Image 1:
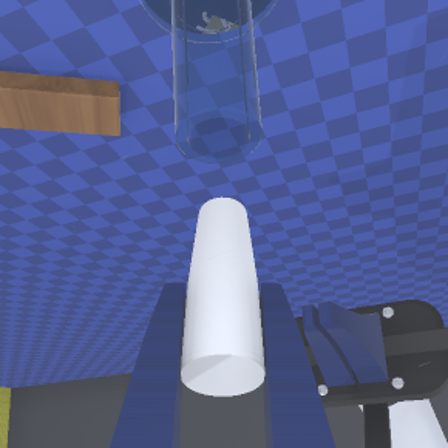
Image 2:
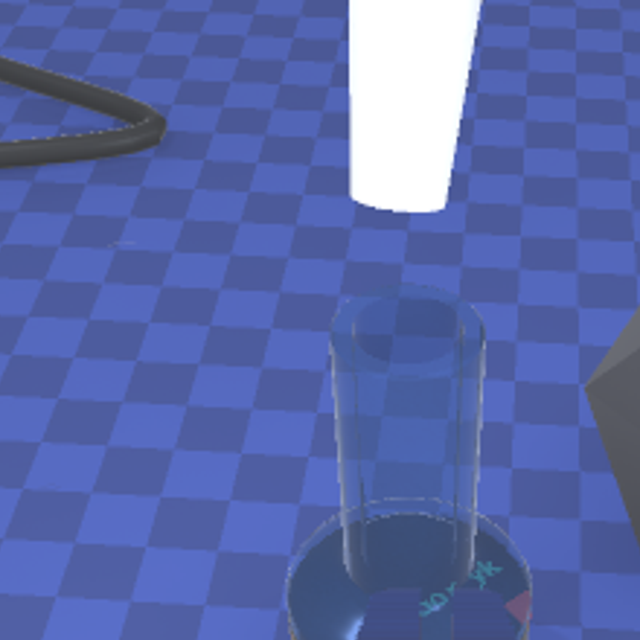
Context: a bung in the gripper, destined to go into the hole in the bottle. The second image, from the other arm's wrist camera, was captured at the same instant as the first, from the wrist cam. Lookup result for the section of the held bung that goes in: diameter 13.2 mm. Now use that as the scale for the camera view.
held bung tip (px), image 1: (222,216)
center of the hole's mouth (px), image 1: (219,139)
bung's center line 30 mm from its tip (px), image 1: (222,333)
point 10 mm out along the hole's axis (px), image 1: (221,179)
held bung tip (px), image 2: (398,200)
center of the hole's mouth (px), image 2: (407,328)
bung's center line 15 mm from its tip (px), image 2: (410,44)
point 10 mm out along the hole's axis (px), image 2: (407,254)
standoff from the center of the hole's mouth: 0.0177 m
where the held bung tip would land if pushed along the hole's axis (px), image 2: (399,337)
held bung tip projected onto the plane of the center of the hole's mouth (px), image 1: (218,144)
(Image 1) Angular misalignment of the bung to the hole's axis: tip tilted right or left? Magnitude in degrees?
right, 2°
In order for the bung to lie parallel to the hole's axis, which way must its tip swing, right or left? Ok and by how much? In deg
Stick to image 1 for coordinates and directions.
left, 2°
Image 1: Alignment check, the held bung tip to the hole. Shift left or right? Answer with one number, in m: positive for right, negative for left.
0.0002
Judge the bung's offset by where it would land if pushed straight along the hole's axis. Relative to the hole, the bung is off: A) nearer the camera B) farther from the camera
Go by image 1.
B
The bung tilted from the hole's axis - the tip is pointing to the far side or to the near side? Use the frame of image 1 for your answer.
far side
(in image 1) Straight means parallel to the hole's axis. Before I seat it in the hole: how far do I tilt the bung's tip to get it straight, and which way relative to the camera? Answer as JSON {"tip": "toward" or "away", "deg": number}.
{"tip": "toward", "deg": 20}
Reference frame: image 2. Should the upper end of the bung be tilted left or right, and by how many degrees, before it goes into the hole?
Left, 6 degrees
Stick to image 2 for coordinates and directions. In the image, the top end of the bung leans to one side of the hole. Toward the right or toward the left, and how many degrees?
Toward the right, 6°
